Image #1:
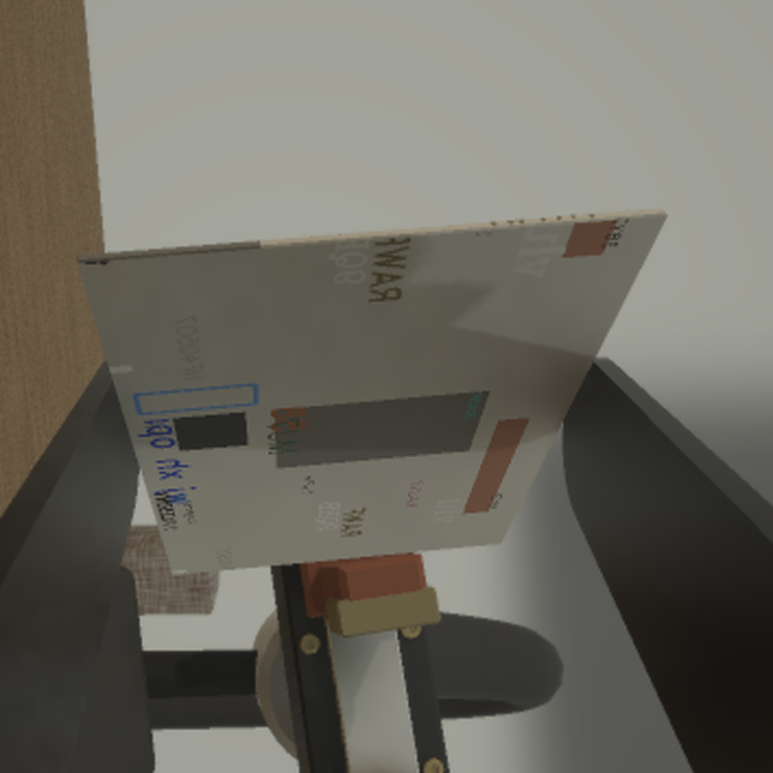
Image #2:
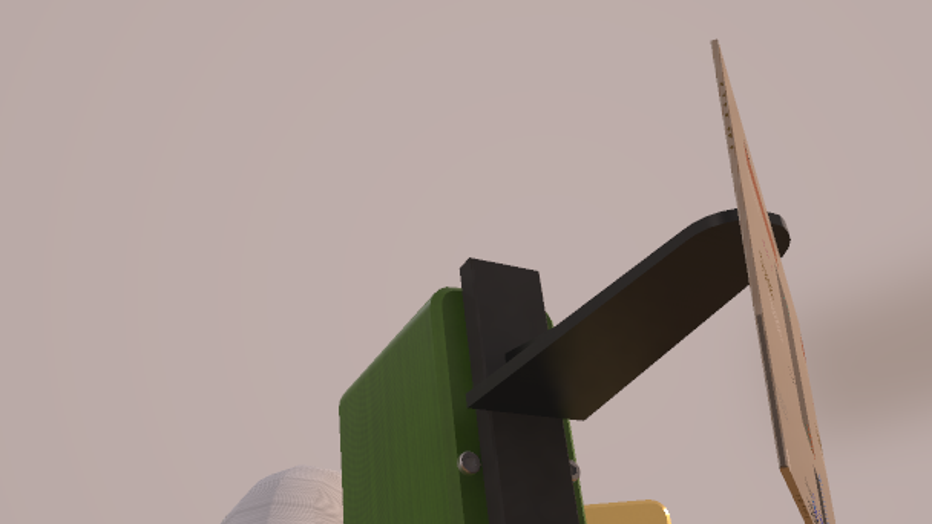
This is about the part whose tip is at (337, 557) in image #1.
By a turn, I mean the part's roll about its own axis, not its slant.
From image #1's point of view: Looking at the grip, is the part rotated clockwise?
No
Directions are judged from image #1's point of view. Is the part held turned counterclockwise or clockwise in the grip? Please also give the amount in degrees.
Counterclockwise, 6°
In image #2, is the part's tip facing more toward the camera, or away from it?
Toward
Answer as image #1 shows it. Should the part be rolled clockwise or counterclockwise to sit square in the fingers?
Clockwise
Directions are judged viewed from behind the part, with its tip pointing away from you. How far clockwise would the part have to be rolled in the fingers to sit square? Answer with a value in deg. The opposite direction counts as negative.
6
